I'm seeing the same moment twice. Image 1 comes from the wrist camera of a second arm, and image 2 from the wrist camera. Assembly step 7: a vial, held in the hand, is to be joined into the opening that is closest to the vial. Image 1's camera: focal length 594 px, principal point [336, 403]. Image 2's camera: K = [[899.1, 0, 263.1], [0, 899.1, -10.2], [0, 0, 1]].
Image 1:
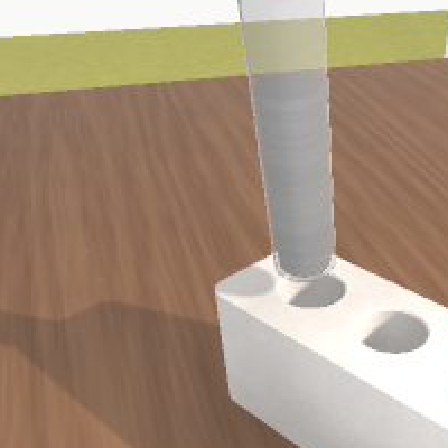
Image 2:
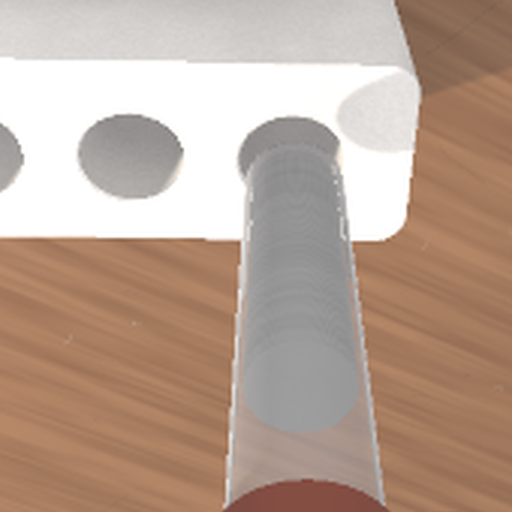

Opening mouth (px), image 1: [311, 288]
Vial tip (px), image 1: [305, 265]
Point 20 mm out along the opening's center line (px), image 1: [310, 218]
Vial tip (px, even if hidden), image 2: [294, 181]
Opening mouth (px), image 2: [292, 161]
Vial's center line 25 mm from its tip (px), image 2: [297, 282]
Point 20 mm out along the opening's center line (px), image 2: [297, 244]
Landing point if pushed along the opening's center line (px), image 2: [292, 152]
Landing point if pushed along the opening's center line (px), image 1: [305, 291]

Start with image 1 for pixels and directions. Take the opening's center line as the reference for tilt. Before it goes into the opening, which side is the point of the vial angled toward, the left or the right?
It's angled toward the right.

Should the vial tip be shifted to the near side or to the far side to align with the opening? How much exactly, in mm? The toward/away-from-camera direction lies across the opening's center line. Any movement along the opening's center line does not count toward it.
1.5 mm to the far side

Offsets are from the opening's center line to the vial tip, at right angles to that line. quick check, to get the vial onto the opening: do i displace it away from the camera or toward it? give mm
away from the camera, 1.5 mm

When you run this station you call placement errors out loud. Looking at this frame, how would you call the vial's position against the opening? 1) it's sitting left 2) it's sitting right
1

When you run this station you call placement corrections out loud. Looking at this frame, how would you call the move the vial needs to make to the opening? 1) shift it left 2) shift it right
2

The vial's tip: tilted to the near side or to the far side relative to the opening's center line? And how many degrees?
5.7 degrees to the far side
